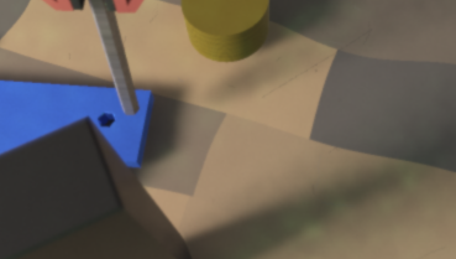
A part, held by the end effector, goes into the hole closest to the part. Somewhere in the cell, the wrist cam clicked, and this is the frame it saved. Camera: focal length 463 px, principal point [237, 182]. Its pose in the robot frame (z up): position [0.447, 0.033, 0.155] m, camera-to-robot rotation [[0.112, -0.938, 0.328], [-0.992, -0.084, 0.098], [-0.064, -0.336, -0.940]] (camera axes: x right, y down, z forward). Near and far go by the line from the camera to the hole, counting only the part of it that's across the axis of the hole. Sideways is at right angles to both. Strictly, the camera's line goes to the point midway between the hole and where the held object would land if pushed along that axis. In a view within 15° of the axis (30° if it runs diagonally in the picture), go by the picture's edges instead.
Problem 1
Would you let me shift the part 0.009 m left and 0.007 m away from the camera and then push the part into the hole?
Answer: No. Tilt the part's upper end 9 deg left and 3 deg toward the camera, pivoting on its leading end. Turn it 6 deg clockwise, as seen from its upper end. Then make that move, and push it straight in.

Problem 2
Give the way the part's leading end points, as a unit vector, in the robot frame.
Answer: [-0.14, 0.08, -0.99]

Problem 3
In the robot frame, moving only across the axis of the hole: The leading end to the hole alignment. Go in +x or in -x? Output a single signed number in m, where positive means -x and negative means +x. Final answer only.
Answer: +0.001

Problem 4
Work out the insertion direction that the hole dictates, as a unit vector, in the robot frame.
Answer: [0.00, 0.00, -1.00]

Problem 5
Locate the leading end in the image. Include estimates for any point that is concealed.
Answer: [131, 109]

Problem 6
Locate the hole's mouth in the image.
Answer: [106, 119]

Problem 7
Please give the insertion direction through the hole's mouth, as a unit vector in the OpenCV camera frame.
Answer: [0.06, 0.34, 0.94]

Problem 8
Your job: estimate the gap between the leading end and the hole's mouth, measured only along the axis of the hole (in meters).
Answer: 0.008 m

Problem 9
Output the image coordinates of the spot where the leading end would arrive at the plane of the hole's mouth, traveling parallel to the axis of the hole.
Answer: [137, 119]

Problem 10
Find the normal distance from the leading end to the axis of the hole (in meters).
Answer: 0.011 m
